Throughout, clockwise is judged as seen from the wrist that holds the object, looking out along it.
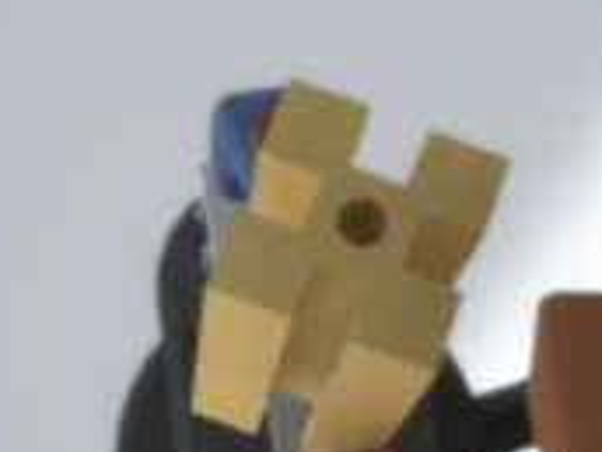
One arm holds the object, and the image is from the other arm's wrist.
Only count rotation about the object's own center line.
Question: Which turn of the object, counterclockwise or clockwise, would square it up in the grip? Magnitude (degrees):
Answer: 29° clockwise
